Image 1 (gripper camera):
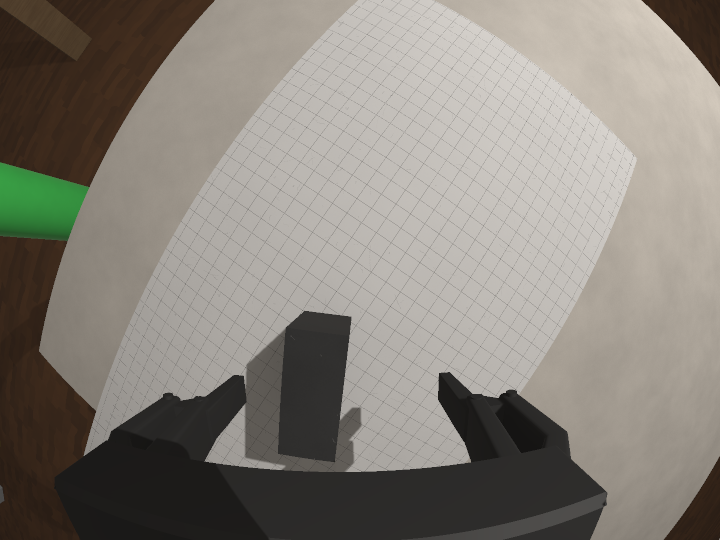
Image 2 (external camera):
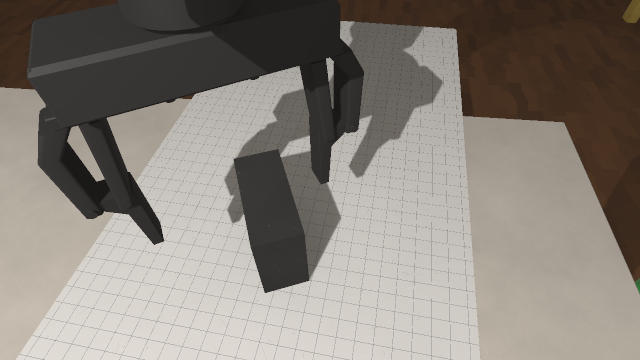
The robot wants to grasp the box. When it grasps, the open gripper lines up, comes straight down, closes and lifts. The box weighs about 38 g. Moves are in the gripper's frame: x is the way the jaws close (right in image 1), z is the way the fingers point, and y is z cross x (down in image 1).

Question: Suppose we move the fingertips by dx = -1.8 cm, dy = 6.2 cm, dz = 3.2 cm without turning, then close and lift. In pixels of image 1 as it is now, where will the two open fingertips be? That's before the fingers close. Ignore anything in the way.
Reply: (246, 455) and (395, 457)

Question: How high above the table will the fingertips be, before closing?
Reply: 3.9 cm

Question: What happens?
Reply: The fingers miss it, and close on air.

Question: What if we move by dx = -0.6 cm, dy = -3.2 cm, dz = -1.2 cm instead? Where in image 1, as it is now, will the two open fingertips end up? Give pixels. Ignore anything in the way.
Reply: (219, 332) and (433, 330)

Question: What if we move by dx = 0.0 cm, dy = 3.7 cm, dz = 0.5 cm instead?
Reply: (256, 445) and (433, 444)

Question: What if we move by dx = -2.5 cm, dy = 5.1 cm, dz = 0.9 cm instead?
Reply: (221, 458) and (386, 464)

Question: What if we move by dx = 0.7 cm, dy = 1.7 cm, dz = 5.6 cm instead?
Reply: (284, 383) and (429, 379)

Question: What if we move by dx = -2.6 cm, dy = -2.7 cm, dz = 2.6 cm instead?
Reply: (214, 327) and (382, 326)

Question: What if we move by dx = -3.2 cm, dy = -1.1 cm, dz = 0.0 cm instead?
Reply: (188, 365) and (374, 369)

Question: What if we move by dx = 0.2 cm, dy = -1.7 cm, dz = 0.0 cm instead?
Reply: (246, 357) and (443, 354)

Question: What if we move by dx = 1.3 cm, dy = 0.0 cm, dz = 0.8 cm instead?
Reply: (273, 385) and (458, 379)
